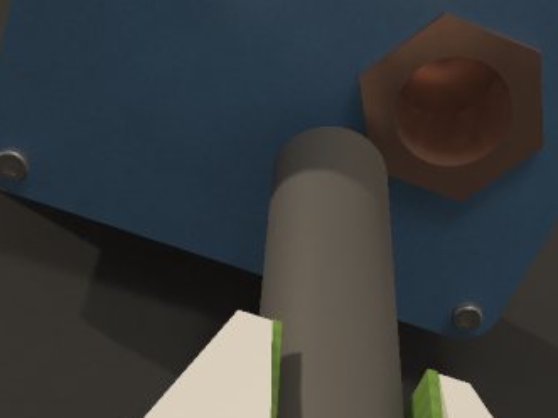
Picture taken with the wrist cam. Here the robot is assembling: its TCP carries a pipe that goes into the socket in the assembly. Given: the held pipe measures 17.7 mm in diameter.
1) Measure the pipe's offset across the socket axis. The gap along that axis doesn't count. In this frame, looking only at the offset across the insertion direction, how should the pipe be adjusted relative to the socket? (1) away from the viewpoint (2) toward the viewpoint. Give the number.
2
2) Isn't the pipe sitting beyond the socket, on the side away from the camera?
Yes
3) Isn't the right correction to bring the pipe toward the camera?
Yes
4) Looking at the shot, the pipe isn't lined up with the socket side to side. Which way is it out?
Left
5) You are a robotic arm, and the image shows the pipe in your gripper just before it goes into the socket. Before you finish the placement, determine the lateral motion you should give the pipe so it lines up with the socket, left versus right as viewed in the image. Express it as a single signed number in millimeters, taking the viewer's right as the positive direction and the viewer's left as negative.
+19.6 mm
